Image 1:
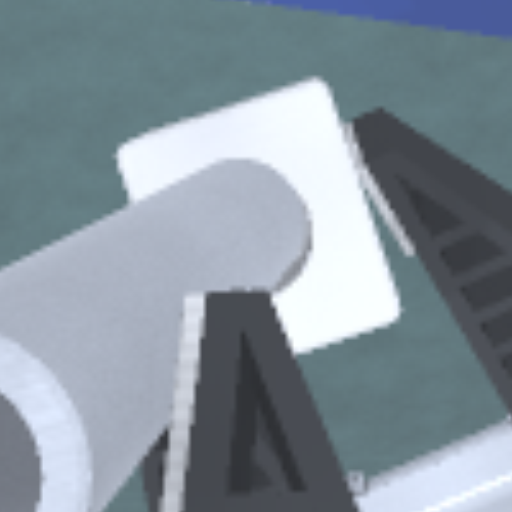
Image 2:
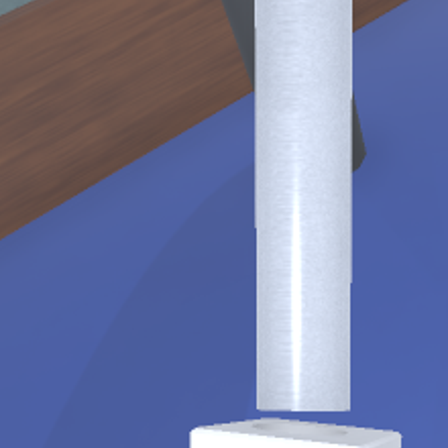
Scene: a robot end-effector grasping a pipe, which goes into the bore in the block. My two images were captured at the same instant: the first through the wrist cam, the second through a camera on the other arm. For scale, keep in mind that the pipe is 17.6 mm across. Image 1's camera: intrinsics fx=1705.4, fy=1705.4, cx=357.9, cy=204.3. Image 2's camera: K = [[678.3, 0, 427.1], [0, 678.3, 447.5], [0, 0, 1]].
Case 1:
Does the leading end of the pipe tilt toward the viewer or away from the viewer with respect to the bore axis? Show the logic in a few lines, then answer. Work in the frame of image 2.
If it were straight, the pipe would be seen about 86° from end-on
It's seen about 89° from end-on
Its rear end leans 89 - 86 = 3° away from the viewer, so its leading end points toward the viewer
Final answer: Toward
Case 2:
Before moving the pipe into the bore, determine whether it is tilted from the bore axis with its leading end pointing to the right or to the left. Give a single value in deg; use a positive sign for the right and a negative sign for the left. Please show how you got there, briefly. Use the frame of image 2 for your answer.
Leading end at x=304, y=409
50 mm back along its center line: x=304, y=141
If it were straight, that would be at x=324, y=139
The difference has a component of 19.9 px to the left
At about 5.52 px/mm, that's 19.9 / 5.52 = 3.6 mm
Its rear end leans asin(3.6 / 50) = 4° that way, so its leading end points to the right
Final answer: 4
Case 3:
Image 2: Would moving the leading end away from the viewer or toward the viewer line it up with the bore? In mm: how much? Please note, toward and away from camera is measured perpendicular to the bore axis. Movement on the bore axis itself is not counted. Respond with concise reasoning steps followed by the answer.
Leading end at x=304, y=409, bore at x=300, y=429
Gap along the axis ≈ 3.6 mm
Pushed straight in, it lands at x=302, y=428
Its miss has a component of 1.0 px away from the viewer
Scale that way ≈ 0.51 px/mm
Offset = 1.0 / 0.51 = 2.0 mm
Final answer: Toward, 2.0 mm
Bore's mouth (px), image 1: x=246, y=235
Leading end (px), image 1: x=239, y=223
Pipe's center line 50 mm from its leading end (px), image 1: x=175, y=276
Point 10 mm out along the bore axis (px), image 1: x=243, y=243
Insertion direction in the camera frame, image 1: [-0.02, -0.09, 1.00]
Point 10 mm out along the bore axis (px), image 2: x=304, y=376
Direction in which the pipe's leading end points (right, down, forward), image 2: [-0.01, 1.00, 0.08]
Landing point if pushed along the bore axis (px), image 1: x=240, y=221
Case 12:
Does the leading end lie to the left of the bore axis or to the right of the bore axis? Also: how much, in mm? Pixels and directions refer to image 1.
Left, 0.9 mm
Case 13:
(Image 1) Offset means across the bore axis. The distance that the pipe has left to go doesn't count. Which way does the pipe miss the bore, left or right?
left
